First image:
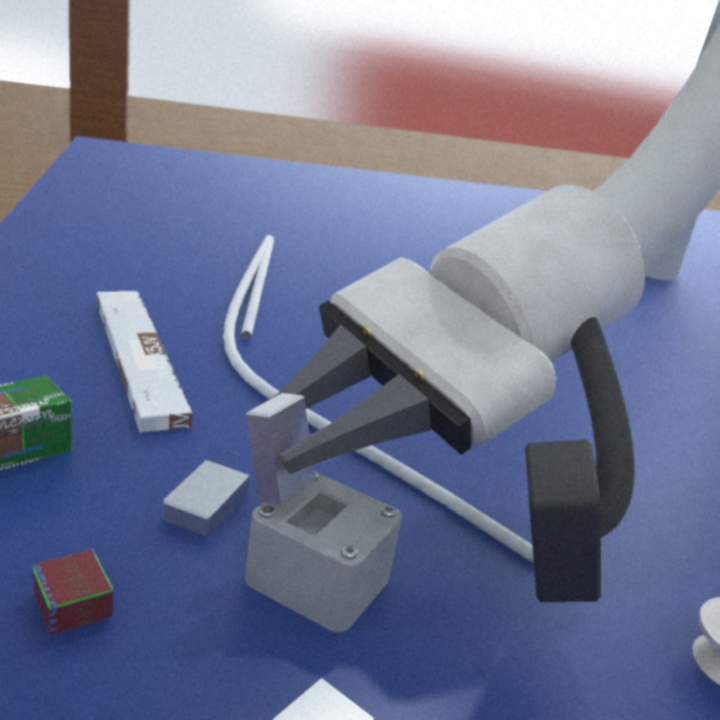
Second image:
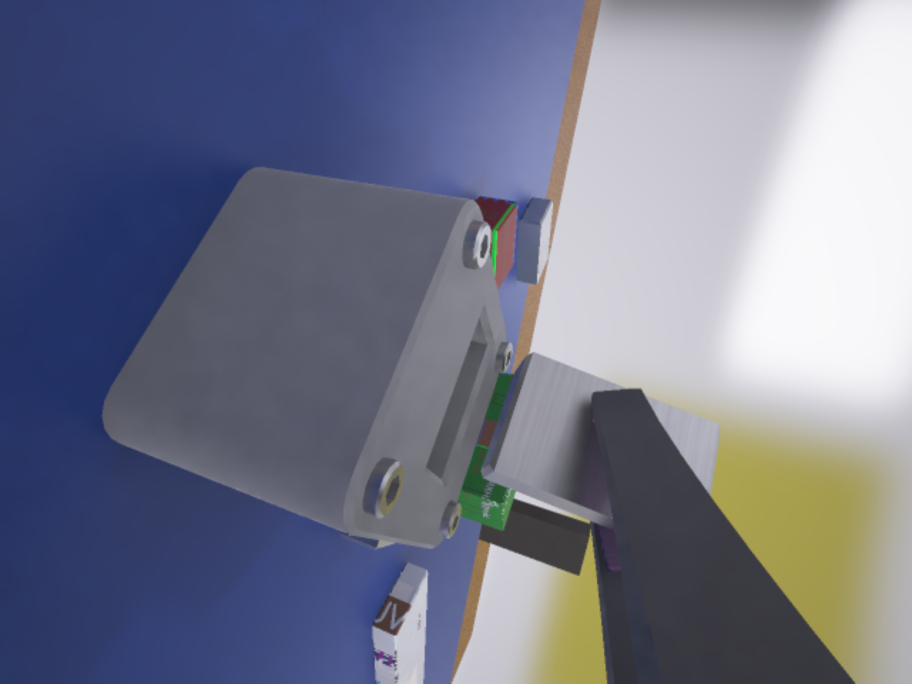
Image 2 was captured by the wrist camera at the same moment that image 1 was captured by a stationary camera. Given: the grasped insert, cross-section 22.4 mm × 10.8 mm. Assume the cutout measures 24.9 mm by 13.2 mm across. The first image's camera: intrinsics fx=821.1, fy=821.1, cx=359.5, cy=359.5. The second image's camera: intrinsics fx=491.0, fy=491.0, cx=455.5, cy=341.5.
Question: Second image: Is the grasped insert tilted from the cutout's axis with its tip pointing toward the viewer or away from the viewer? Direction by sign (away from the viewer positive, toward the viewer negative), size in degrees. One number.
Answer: -16
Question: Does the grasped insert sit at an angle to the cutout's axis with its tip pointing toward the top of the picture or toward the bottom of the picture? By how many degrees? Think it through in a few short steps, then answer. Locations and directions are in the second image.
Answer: Tip at (503, 413)
10 mm back along its center line: (554, 433)
If it were straight, that would be at (557, 429)
The difference has a component of 5.6 px toward the bottom of the picture
At about 5.65 px/mm, that's 5.6 / 5.65 = 1.0 mm
Its tail end leans asin(1.0 / 10) = 6° that way, so its tip points toward the top of the picture
Answer: up, 6 degrees
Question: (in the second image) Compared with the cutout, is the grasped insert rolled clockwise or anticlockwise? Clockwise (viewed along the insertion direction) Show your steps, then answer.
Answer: Across its tip, its midline runs from (484, 467) to (520, 364)
Matched to the cutout, that would run from (484, 467) to (520, 363)
So it's rolled about 2° clockwise
Answer: clockwise
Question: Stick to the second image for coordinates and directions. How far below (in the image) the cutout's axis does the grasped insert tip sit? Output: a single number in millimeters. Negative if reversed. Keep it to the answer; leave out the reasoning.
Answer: +0.7
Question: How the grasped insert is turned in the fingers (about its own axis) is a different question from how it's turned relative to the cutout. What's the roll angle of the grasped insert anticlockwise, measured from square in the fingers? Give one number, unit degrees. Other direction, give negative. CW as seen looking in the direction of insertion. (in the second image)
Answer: +22
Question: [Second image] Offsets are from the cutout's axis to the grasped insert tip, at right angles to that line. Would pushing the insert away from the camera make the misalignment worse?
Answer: Yes
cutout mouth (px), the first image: (317, 511)
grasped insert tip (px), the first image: (287, 492)
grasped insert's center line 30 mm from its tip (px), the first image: (277, 420)
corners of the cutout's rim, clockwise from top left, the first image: (285, 519), (319, 490), (347, 503), (314, 534)
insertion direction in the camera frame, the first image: [-0.14, 0.89, 0.44]
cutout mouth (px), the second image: (464, 398)
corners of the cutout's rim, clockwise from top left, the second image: (483, 311), (492, 346), (446, 481), (428, 466)
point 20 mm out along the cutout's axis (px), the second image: (591, 433)
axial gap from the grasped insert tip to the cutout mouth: 4.4 mm
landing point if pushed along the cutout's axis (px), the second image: (480, 407)
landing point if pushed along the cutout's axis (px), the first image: (286, 501)
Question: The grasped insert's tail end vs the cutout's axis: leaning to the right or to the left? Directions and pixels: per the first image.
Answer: left
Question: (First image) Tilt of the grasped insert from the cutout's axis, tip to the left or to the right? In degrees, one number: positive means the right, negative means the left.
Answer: +14
